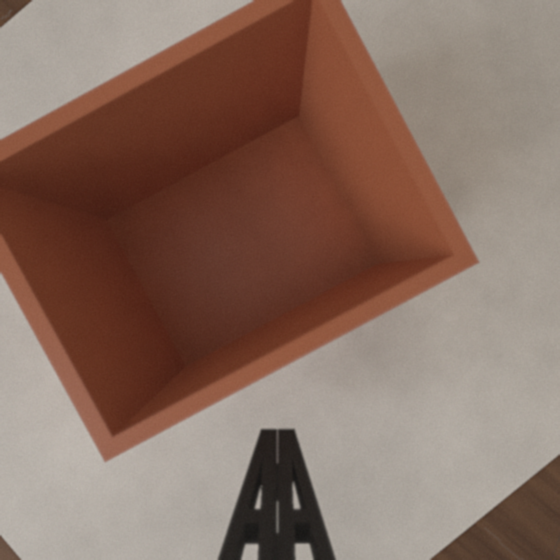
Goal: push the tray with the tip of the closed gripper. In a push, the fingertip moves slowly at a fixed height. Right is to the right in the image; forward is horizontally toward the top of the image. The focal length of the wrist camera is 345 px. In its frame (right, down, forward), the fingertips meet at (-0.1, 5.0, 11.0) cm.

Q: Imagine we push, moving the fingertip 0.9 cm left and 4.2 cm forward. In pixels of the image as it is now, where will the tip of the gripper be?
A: (248, 304)

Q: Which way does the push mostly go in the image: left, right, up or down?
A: up

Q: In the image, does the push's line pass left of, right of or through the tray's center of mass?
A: Through it

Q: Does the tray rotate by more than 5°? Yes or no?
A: No

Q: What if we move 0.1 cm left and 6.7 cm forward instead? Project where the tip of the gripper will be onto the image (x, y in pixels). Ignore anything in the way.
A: (275, 228)

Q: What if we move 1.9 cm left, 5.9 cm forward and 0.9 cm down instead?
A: (222, 254)
